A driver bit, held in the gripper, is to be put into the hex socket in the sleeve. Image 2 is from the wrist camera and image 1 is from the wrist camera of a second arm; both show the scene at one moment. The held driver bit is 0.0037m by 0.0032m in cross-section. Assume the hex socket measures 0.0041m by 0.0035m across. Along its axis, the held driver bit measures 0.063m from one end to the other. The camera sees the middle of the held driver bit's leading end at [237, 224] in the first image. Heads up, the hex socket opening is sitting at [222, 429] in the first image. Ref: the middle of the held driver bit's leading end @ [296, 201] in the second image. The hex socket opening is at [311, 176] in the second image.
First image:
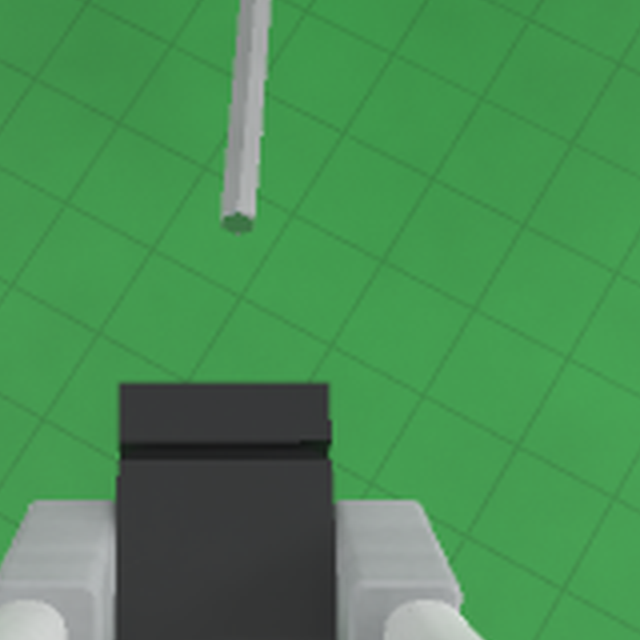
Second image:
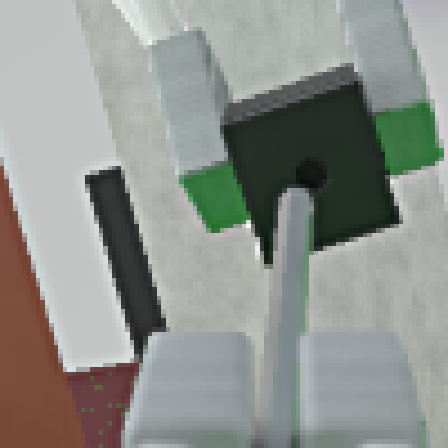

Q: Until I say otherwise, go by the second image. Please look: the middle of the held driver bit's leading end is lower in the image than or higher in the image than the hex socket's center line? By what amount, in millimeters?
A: 0.6 mm higher
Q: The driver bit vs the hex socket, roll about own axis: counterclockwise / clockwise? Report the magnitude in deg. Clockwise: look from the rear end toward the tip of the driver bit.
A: Can't tell exactly from this view: probably between 7° clockwise and 28° counterclockwise. A closer look or another angle would help.
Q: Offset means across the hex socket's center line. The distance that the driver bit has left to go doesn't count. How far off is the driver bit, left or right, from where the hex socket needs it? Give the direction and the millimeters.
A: 1.9 mm left
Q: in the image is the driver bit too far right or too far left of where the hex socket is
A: too far left
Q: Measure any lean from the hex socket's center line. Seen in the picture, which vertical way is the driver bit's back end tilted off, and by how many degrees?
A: Down, 10°
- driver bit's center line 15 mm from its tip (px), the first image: [246, 109]
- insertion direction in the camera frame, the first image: [0.01, 0.94, -0.33]
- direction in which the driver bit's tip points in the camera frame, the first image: [-0.07, 0.88, -0.47]
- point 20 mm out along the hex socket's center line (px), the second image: [313, 206]
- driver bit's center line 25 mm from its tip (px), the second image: [289, 293]
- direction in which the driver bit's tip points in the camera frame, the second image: [0.05, -0.47, 0.88]
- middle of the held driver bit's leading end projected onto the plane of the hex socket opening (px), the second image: [296, 170]
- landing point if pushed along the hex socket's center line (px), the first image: [240, 423]
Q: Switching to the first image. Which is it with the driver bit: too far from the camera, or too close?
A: Too close to the camera, 1.2 mm.
